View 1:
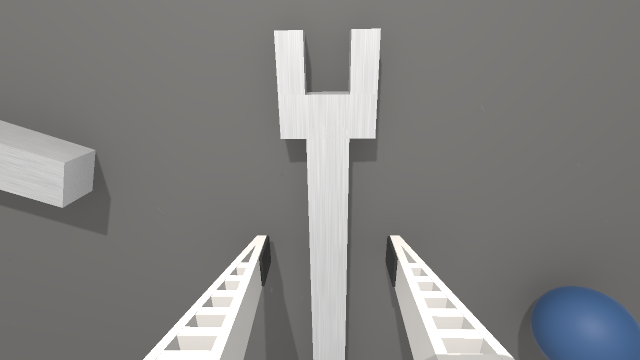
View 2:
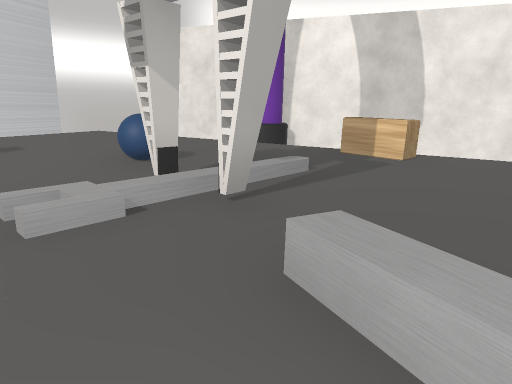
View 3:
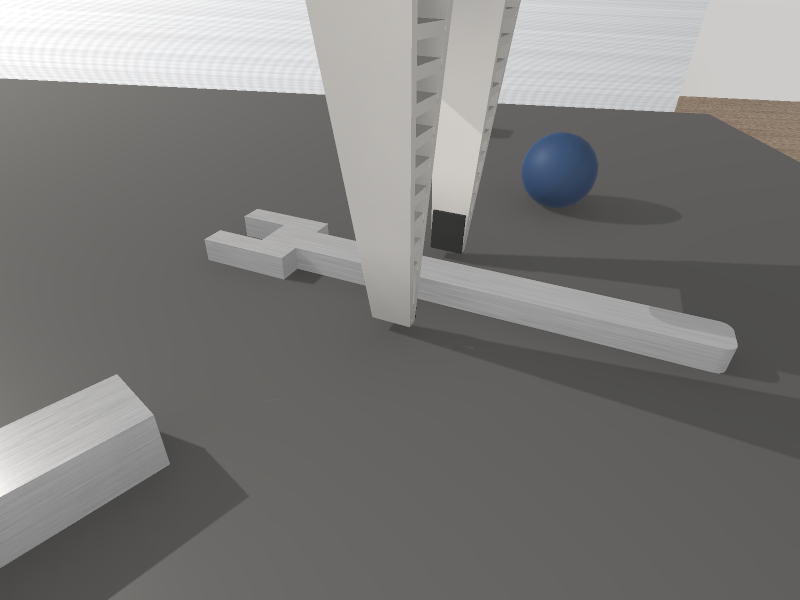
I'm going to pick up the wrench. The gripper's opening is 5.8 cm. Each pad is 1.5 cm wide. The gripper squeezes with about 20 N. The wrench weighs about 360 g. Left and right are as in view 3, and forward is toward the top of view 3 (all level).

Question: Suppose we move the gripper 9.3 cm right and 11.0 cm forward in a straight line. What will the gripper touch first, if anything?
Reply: The wrench
